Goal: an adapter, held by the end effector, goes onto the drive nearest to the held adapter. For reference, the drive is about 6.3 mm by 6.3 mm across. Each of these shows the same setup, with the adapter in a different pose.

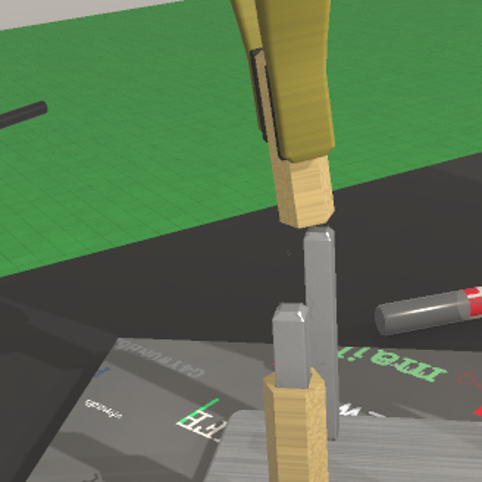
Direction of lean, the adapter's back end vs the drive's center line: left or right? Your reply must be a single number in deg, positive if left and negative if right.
5

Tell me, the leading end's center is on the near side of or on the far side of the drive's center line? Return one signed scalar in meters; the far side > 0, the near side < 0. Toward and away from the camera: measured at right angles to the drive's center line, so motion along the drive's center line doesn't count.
0.002

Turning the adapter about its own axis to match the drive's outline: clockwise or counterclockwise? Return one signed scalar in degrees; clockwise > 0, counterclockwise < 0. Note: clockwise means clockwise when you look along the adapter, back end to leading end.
20

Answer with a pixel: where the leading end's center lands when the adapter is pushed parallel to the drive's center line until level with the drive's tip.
(308, 227)

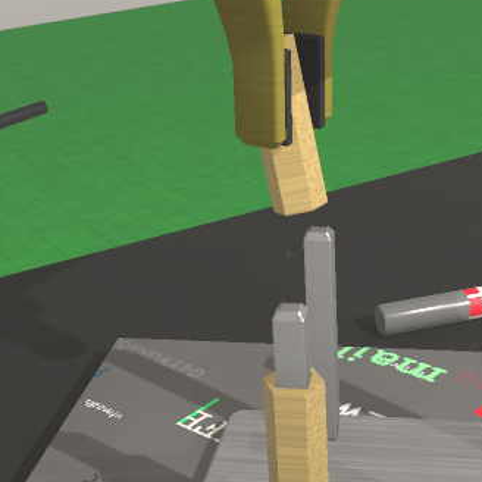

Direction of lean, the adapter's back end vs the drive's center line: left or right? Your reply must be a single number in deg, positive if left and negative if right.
9

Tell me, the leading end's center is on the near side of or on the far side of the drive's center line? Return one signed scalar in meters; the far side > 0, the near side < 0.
0.005

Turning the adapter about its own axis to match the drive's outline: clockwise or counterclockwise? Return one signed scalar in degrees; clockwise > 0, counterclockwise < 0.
5

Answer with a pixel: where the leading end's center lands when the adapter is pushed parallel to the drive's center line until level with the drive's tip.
(301, 221)

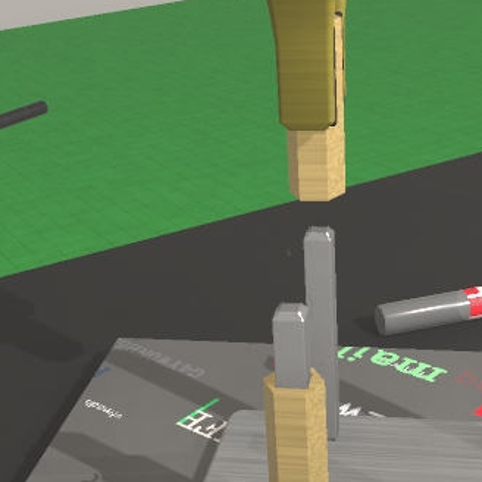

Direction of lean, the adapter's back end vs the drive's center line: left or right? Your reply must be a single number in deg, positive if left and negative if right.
0

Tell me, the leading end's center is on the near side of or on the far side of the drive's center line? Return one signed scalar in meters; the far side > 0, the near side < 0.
0.000

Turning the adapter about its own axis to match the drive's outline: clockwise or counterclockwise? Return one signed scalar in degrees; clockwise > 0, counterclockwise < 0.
0

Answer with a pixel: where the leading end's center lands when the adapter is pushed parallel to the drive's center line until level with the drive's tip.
(318, 229)

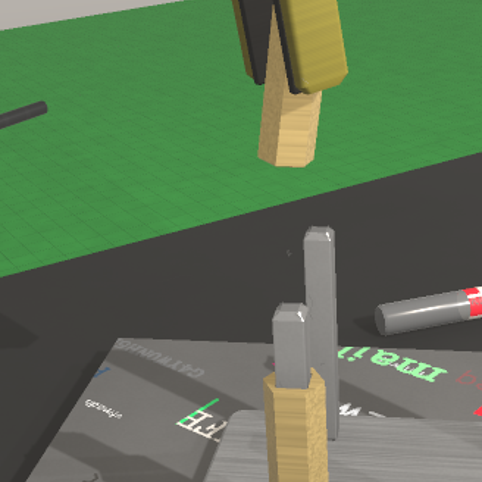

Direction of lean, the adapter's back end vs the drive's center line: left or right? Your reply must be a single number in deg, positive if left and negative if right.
-9

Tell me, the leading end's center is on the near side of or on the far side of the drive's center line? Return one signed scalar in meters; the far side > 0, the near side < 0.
0.001

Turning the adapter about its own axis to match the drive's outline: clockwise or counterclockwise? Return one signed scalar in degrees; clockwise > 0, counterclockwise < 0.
19

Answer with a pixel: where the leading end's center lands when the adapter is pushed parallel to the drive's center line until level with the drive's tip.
(288, 229)

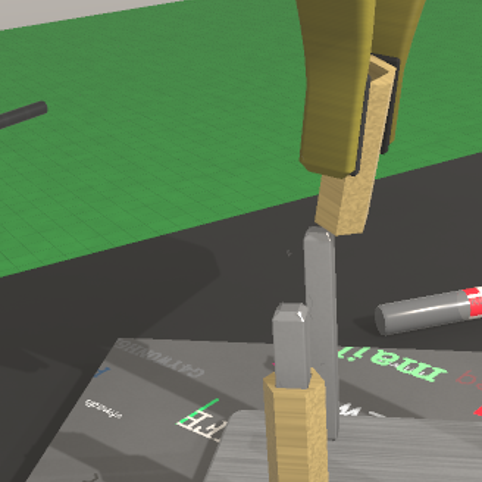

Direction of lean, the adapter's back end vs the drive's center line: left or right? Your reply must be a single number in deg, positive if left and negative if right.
-9

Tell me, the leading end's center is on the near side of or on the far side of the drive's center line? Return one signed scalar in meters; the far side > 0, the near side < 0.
0.000

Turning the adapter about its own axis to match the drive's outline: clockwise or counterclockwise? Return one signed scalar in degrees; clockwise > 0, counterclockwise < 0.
-33

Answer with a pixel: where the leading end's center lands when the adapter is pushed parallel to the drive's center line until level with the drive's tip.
(341, 229)
